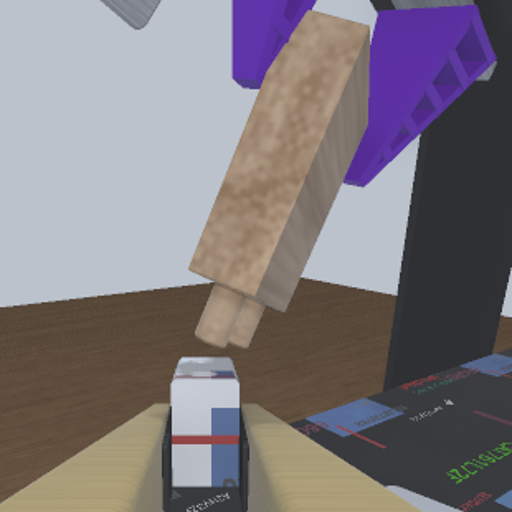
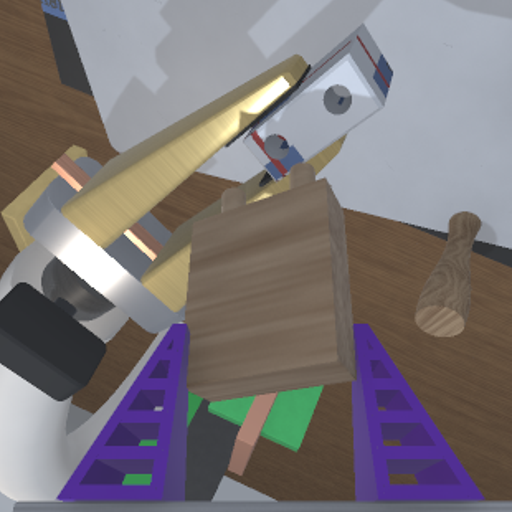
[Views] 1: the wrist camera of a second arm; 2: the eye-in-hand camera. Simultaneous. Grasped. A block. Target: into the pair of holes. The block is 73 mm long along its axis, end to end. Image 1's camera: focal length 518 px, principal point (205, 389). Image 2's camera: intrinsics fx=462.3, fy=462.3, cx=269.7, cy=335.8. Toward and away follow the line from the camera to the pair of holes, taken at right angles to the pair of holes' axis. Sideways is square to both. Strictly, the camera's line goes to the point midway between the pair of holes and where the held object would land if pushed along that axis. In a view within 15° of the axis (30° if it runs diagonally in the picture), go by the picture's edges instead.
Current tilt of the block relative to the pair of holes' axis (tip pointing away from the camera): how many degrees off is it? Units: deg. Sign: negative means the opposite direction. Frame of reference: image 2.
-9

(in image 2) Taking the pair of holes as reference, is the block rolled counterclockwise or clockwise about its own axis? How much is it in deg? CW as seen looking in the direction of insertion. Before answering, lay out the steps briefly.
Across its tip, its midline runs from (224, 198) to (313, 166)
Matched to the pair of holes, that would run from (234, 206) to (304, 156)
So it's rolled about 18° clockwise
Answer: Clockwise, 18°

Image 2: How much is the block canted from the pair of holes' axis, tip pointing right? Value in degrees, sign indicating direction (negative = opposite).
-21

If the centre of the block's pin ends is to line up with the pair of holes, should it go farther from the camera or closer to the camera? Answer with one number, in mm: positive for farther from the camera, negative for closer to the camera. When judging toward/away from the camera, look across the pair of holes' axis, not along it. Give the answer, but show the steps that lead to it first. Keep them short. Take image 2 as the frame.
Image 2: tip at (267, 183), pair of holes at (305, 124)
Image 1: tip at (222, 343), pair of holes at (202, 367)
Let g be the gap along the axis, d the offset away from image 2's camera, and s the offset to the right in image 2
s ≈ -2.2 mm
In image 2 it looks 22.0 mm out along the axis: 0.45 g + 0.9 d + 0.01 s = 22.0
In image 1 it looks 6.6 mm out along the axis: 0.99 g - 0.14 d + 0.06 s = 6.6
Solving: g = 9.6 mm, d = 19.7 mm
Answer: -19.7

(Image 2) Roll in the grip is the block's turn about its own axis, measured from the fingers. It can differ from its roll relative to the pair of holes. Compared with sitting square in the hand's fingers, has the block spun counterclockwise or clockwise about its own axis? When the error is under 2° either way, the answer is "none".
Counterclockwise

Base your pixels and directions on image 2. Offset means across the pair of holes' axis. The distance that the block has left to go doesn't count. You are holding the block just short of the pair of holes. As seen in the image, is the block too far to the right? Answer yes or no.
No
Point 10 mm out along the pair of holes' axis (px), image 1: (202, 335)
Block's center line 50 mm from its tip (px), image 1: (298, 163)
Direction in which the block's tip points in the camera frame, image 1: [-0.39, 0.90, 0.18]
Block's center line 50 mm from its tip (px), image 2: (266, 311)
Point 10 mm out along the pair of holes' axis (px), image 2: (298, 138)
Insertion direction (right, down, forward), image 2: [0.27, -0.72, 0.64]
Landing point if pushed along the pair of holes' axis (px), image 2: (274, 169)
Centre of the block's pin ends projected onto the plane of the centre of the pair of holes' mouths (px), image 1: (222, 377)
